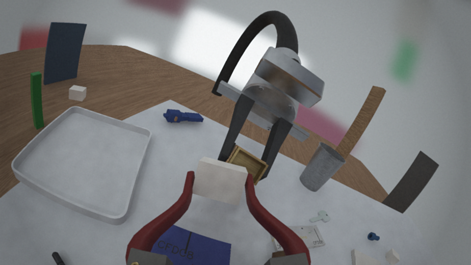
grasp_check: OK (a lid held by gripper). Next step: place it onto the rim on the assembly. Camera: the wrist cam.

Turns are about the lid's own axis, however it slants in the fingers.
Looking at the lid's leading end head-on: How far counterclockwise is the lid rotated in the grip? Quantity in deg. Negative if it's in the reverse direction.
12.2
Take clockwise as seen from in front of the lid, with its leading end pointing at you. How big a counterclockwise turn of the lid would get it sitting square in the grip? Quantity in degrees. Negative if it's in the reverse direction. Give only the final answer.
-12.2
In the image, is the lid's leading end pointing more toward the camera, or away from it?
Away
